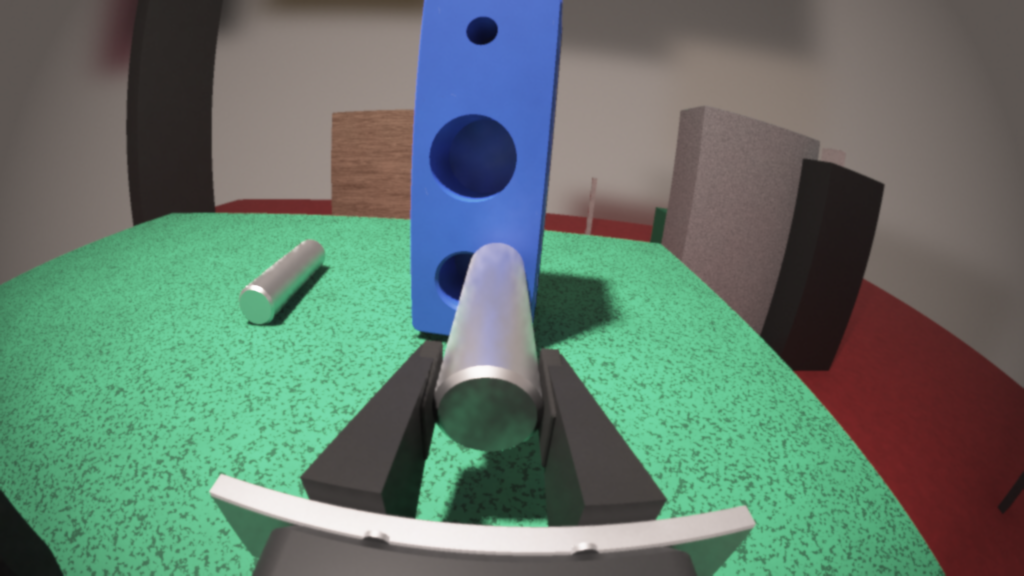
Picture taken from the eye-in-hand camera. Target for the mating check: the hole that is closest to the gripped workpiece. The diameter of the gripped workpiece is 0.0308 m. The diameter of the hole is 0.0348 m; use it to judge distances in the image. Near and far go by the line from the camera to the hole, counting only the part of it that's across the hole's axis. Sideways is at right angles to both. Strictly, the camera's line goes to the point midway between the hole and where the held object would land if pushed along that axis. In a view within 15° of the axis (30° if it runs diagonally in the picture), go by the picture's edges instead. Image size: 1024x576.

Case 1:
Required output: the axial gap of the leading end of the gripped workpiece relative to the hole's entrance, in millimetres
2 mm
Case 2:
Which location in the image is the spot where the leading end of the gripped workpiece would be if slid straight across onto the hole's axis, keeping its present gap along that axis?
[464, 283]
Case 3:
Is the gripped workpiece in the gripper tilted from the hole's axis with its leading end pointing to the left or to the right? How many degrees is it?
Left, 7°
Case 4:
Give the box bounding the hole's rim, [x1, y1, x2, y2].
[437, 254, 494, 309]
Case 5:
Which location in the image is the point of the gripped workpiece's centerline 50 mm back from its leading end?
[494, 303]
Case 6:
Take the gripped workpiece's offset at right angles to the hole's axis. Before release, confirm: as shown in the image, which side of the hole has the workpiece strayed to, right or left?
Right
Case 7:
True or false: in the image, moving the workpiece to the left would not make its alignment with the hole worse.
True
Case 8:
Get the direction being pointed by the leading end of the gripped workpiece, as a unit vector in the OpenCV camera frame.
[-0.02, -0.36, 0.93]
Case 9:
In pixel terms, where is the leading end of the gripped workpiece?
[496, 268]
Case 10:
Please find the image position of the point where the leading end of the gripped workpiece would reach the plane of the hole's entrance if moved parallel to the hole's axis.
[497, 267]
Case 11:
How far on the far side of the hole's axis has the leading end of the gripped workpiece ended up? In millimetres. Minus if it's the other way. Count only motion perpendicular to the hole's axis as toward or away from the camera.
-18
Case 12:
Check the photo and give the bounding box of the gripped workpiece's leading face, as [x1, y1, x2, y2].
[473, 245, 520, 290]
